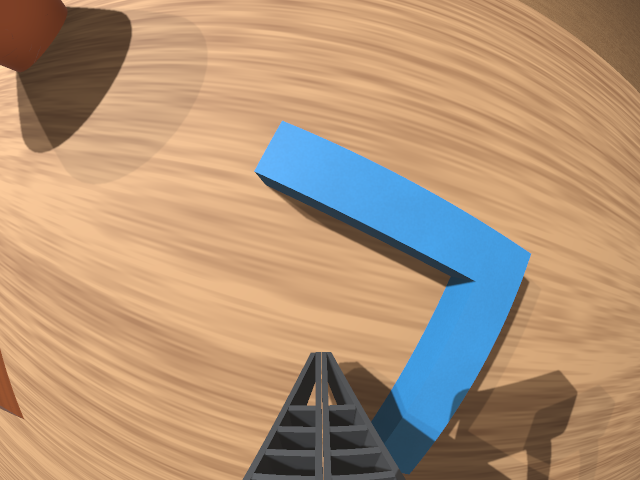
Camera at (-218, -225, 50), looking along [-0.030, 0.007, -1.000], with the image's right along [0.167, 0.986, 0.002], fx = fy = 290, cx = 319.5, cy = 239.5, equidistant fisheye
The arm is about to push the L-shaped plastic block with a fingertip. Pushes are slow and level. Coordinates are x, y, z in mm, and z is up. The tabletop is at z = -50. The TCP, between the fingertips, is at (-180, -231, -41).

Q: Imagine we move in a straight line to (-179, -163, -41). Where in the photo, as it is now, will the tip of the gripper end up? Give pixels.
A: (502, 322)

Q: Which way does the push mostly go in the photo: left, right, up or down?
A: right

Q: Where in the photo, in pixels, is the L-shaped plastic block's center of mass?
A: (419, 293)

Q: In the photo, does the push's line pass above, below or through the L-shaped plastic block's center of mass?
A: Below it

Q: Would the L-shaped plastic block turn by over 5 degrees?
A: Yes.
